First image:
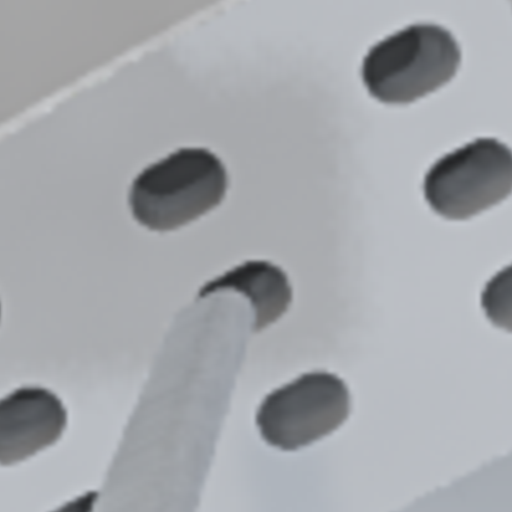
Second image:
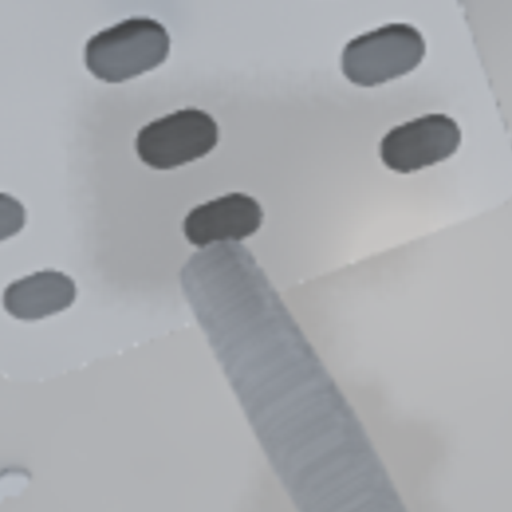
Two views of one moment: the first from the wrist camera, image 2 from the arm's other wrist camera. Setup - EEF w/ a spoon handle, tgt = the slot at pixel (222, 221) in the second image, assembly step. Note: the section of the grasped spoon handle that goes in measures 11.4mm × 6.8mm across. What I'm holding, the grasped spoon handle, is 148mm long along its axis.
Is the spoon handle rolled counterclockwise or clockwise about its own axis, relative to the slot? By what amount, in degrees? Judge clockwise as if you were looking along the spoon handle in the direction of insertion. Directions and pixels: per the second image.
Counterclockwise, 3°
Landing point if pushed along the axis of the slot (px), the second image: (203, 165)
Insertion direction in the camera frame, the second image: [-0.02, -0.62, 0.78]
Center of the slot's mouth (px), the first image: (178, 189)
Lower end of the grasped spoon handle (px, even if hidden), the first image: (216, 309)
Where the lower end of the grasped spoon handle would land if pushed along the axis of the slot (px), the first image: (209, 268)
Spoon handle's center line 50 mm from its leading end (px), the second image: (308, 431)
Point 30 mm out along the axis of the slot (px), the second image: (231, 331)
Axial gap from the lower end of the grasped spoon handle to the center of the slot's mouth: 26.6 mm
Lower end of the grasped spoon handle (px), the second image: (208, 258)
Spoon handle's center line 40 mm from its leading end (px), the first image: (157, 472)
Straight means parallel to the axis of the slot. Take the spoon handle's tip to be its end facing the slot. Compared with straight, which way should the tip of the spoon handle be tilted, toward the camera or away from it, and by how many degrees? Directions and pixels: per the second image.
Toward the camera, 11°
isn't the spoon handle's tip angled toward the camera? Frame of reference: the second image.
no
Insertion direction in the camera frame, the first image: [0.00, -0.39, 0.92]
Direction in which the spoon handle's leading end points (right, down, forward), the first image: [0.18, -0.58, 0.80]
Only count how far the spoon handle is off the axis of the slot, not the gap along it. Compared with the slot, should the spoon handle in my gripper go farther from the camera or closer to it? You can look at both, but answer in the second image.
It should go farther from the camera.
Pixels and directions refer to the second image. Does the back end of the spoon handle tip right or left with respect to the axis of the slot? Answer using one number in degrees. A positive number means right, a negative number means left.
12
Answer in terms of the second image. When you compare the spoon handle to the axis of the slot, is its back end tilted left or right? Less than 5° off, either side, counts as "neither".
Right
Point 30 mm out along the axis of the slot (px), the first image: (181, 224)
